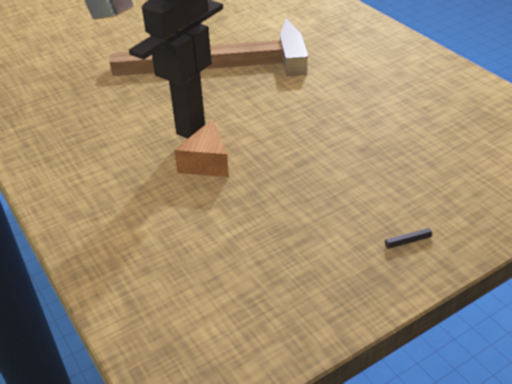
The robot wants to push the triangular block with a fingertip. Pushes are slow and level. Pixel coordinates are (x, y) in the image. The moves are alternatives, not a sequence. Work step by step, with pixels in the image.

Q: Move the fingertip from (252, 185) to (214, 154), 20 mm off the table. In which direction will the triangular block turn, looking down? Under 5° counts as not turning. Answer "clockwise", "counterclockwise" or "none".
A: Center of mass: (206, 152)
The line of the push goes through the center of mass.
The fingertip meets that side 47° from head-on, so it slides along it, and the force ends up right of the center of mass.
That turns it counterclockwise.
Answer: counterclockwise

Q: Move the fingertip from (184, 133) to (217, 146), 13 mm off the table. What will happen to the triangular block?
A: Center of mass: (206, 152)
Looking along the push, its line passes 14 mm left of the center of mass.
Pushing on the left turns it clockwise.
Answer: It slides, and turns clockwise by about 25° (seen from above).

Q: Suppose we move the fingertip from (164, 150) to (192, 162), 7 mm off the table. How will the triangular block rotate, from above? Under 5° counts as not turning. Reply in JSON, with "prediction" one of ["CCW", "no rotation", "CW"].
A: Center of mass: (206, 152)
Looking along the push, its line passes 14 mm right of the center of mass.
Pushing on the right turns it counterclockwise.
Answer: {"prediction": "CCW"}
